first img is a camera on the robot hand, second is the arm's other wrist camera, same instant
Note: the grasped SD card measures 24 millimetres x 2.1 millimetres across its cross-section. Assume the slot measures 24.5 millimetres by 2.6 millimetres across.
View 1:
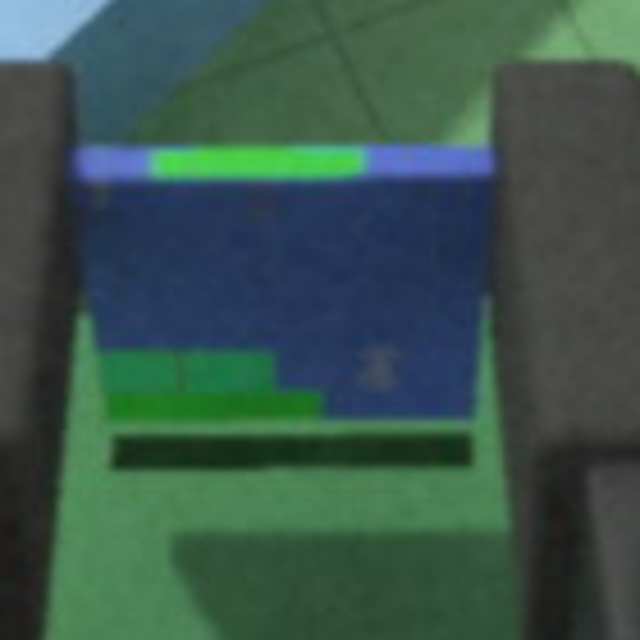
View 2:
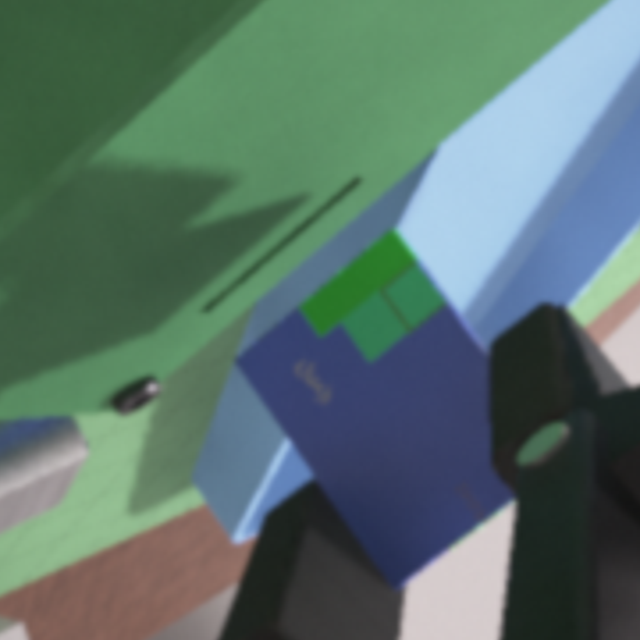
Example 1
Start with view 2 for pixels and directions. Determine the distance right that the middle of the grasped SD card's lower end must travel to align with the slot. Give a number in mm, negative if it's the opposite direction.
0.0
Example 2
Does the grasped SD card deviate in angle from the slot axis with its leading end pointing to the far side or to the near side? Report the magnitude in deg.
0°
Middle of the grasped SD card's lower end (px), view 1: [290, 407]
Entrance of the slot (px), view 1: [292, 451]
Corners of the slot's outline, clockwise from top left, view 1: [111, 435], [473, 432], [475, 468], [110, 470]
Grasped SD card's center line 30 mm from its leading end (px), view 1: [281, 179]
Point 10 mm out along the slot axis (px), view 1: [289, 386]
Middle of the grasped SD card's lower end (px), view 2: [314, 295]
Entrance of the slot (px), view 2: [279, 246]
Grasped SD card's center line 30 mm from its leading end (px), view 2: [470, 511]
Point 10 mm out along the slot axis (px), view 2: [329, 316]
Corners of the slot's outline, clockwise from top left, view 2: [196, 312], [356, 176], [364, 179], [207, 313]
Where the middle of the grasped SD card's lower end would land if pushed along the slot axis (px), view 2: [279, 246]
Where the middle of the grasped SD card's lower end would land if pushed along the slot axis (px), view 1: [292, 452]
